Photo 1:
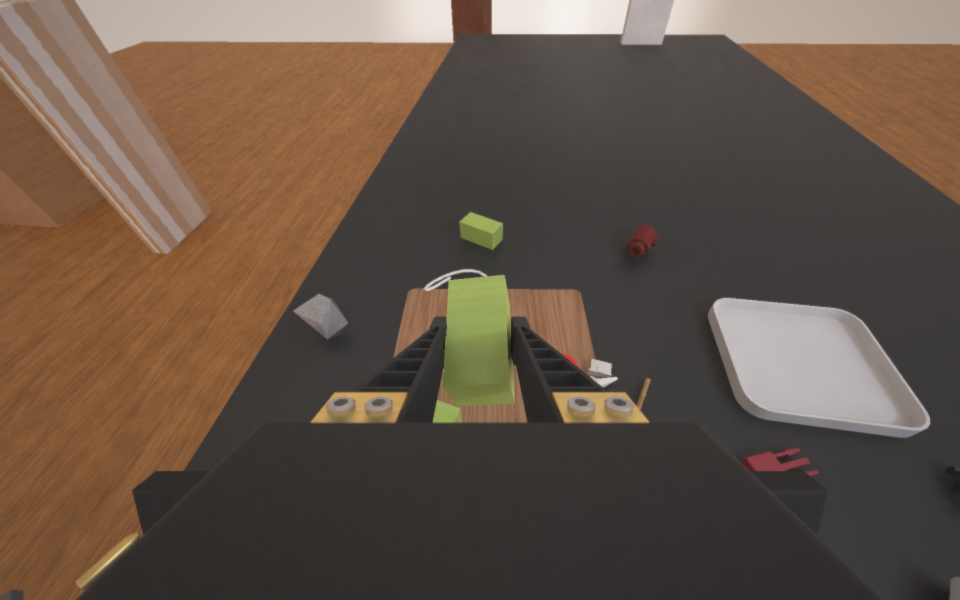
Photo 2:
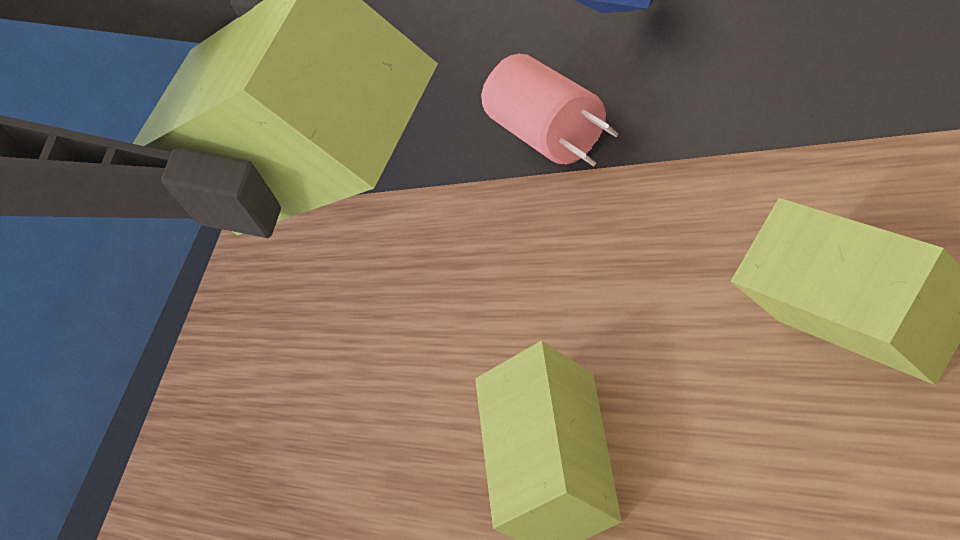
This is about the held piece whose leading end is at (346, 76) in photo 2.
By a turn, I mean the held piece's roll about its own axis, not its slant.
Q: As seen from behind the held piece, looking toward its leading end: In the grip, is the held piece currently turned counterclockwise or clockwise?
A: Counterclockwise
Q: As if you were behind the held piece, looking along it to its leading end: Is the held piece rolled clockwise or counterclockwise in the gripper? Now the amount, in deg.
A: 9° counterclockwise
